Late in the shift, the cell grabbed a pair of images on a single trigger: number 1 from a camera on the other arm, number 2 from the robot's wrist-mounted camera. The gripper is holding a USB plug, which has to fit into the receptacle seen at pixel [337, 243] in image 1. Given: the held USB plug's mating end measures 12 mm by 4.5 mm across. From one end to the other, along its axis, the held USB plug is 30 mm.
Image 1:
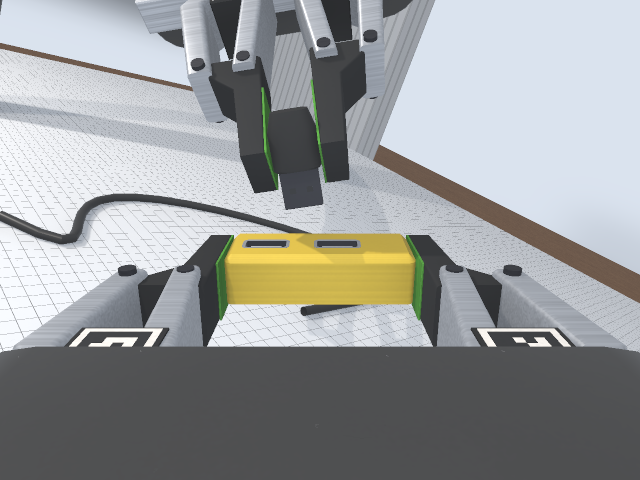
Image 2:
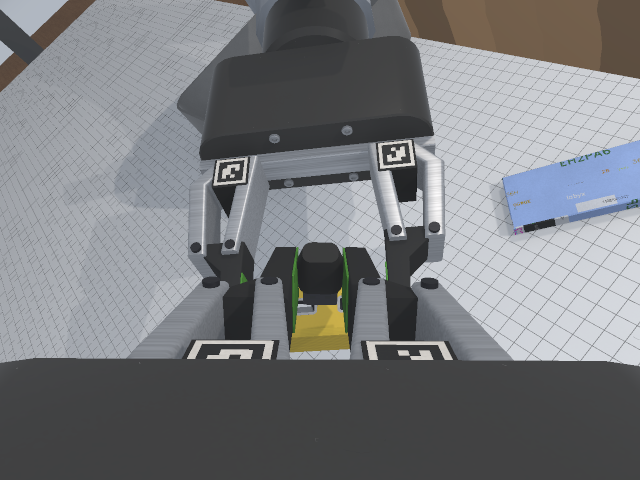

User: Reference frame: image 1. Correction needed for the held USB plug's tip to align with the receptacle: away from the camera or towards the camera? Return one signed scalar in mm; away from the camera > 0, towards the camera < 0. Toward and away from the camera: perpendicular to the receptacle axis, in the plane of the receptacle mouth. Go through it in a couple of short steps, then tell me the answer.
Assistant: Image 1: tip at (304,205), receptacle at (337,243)
Image 2: tip at (320,299), receptacle at (298,306)
Let g be the gap along the axis, d the offset away from image 1's camera, and s the offset to the right in image 1
s ≈ -10.3 mm
In image 1 it looks 12.0 mm out along the axis: 0.93 g + 0.36 d + 0.01 s = 12.0
In image 2 it looks -0.6 mm out along the axis: 0.5 g - 0.81 d + 0.31 s = -0.6
Solving: g = 11.5 mm, d = 3.9 mm
So: -3.9
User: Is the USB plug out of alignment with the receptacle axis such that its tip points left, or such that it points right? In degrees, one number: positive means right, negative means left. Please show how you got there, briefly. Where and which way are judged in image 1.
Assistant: Tip at (304,205)
20 mm back along its center line: (293,142)
If it were straight, that would be at (303,141)
The difference has a component of 10.0 px left
At about 3.33 px/mm, that's 10.0 / 3.33 = 3.0 mm
Its back end leans asin(3.0 / 20) = 9° that way, so its tip points right
So: 9
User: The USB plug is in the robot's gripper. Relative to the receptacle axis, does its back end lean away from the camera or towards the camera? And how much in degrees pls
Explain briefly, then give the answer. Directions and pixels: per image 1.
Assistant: Tip at (304,205)
20 mm back along its center line: (293,142)
If it were straight, that would be at (303,141)
The difference has a component of 0.2 px towards the camera
At about 0.58 px/mm, that's 0.2 / 0.58 = 0.3 mm
Its back end leans asin(0.3 / 20) = 1° that way, so its tip points away from the camera
So: towards, 1°
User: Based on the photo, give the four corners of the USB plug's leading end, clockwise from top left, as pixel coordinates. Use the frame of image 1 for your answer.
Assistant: (286,205), (323,200), (323,204), (285,210)
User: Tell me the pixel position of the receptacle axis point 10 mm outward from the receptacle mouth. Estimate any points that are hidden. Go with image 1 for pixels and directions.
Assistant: (337,213)
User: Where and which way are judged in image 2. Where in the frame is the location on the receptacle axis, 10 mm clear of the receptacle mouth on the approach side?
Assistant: (293,294)
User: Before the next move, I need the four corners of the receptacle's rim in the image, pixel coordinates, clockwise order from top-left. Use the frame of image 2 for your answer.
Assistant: (282,301), (314,299), (314,311), (281,314)
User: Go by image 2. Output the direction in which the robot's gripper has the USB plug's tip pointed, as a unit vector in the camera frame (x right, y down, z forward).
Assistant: [0.00, 0.59, 0.81]
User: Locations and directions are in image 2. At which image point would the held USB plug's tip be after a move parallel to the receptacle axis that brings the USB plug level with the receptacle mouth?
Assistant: (324,314)
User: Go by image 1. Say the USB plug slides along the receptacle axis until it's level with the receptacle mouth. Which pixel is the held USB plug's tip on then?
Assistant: (305,239)
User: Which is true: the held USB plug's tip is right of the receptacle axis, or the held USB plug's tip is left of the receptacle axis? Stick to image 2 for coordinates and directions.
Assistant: right
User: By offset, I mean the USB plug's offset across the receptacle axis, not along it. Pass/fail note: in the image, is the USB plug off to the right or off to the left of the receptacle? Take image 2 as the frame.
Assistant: Off to the right
